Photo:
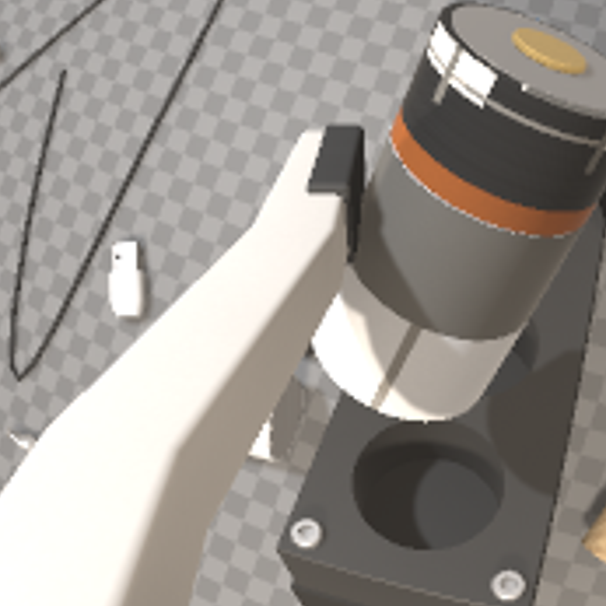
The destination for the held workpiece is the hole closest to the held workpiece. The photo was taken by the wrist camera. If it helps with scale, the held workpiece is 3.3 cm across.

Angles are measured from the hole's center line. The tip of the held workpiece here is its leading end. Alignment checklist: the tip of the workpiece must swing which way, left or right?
right
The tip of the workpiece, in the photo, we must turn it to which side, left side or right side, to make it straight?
right
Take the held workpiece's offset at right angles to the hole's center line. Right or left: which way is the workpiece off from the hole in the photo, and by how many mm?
Left, 3.4 mm
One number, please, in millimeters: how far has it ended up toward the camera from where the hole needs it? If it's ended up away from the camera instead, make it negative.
-4.3 mm
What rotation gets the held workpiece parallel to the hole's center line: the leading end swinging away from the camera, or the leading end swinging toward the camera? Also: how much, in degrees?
away, 11°
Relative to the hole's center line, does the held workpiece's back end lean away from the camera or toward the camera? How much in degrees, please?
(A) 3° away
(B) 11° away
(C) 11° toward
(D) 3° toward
B
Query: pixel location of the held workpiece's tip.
x=399, y=350
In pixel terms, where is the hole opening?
x=428, y=481
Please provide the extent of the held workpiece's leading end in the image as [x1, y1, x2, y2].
[310, 287, 484, 422]
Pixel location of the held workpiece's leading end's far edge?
x=390, y=289
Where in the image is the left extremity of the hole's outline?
x=352, y=485
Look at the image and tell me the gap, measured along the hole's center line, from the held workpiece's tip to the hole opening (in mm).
48.9 mm
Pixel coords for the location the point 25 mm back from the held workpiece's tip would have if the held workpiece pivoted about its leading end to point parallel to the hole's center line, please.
x=391, y=261
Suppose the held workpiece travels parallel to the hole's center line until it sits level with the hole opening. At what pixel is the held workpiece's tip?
x=411, y=465
